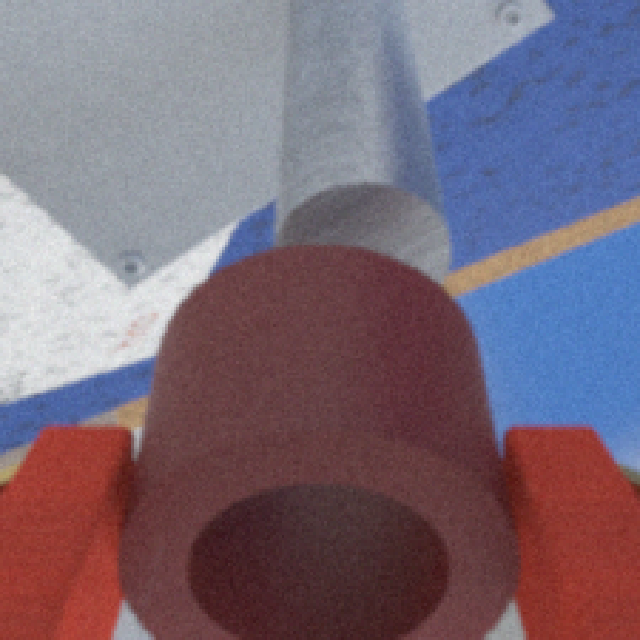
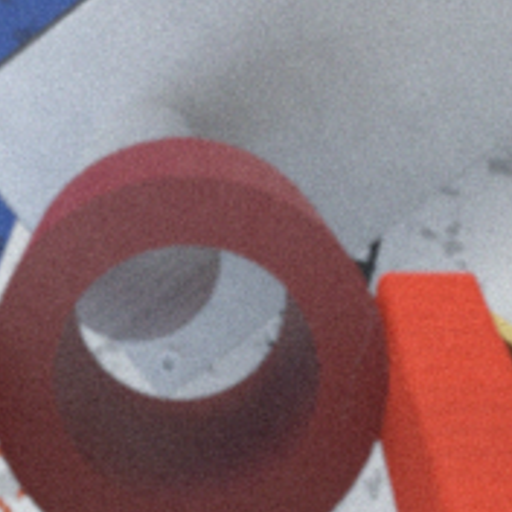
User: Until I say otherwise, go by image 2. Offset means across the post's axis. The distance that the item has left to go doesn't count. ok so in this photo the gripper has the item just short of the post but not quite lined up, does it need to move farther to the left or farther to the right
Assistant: farther to the left
